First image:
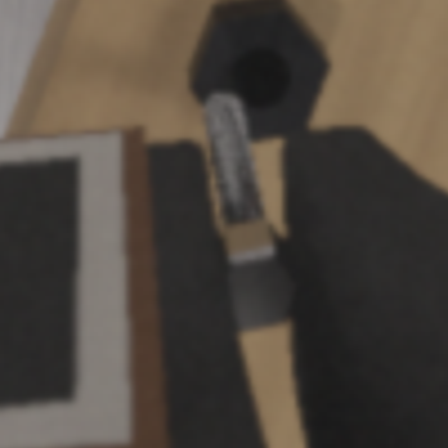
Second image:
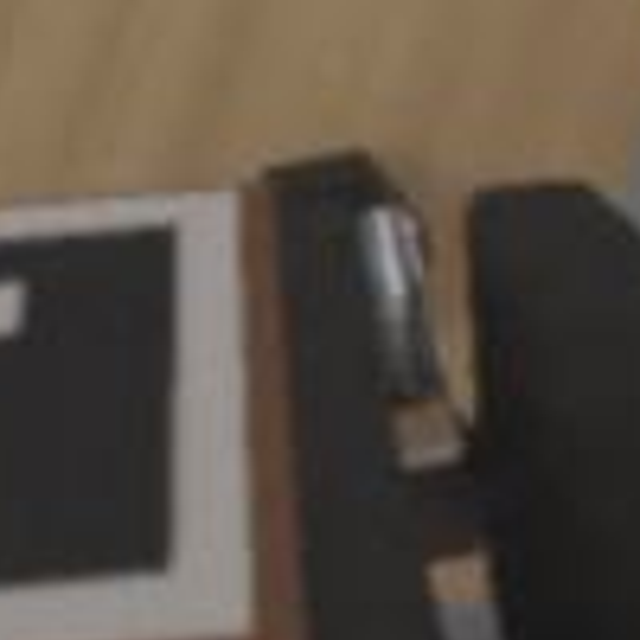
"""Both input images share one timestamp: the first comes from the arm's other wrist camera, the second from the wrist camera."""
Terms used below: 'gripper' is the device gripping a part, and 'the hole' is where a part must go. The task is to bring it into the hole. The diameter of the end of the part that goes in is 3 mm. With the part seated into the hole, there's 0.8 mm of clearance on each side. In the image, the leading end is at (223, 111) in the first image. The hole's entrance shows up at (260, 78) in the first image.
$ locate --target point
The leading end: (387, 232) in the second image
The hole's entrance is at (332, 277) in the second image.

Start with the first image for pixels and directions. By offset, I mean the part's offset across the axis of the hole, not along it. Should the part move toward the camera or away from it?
toward

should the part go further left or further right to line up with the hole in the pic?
further right

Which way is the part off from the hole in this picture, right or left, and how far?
Left, 3.2 mm
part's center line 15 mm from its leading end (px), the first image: (248, 243)
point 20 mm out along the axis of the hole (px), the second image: (377, 578)
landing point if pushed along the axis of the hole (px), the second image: (386, 230)
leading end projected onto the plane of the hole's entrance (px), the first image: (223, 110)

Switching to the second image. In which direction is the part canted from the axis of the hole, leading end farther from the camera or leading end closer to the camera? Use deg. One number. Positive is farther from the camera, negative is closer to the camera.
0

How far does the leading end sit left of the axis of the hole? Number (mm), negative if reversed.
-3.2

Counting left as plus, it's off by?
-3.2 mm
